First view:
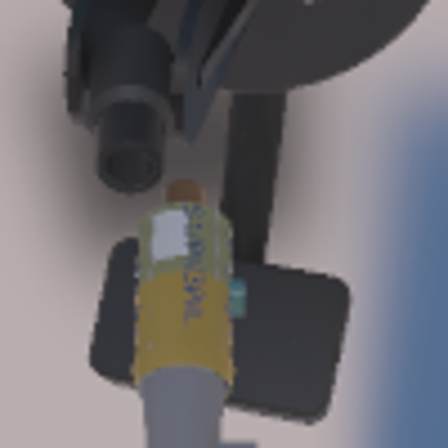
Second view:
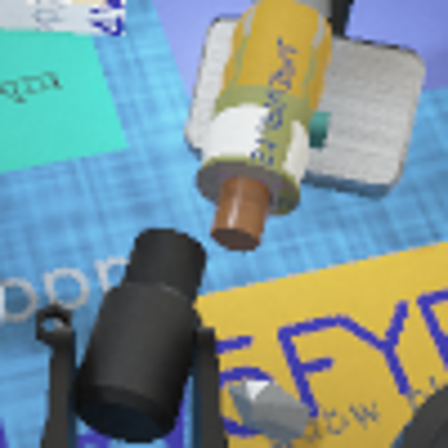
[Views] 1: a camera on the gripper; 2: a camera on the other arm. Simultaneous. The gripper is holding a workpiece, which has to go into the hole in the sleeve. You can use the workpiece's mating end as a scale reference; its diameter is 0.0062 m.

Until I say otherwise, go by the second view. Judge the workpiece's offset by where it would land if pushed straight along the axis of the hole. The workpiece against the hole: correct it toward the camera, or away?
away
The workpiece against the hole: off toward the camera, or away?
toward the camera
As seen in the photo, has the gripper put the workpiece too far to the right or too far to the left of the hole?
It has put it too far to the right.
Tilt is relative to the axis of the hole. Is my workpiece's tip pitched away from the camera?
Yes.
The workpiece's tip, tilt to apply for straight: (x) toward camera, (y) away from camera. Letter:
x
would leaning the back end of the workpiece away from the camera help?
yes
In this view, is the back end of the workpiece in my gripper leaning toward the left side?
Yes
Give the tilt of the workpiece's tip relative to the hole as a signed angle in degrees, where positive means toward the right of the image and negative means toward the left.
+1.6°
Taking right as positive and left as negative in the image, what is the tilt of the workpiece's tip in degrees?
1.6°
